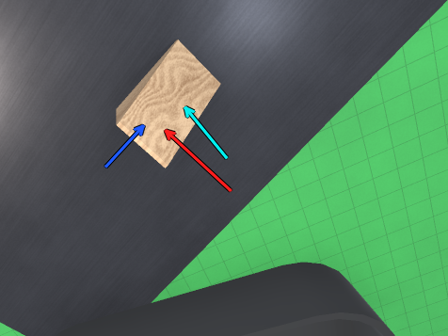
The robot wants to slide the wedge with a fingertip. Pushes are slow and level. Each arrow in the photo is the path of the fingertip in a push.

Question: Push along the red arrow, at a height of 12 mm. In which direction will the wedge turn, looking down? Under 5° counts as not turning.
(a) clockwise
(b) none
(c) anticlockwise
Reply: a
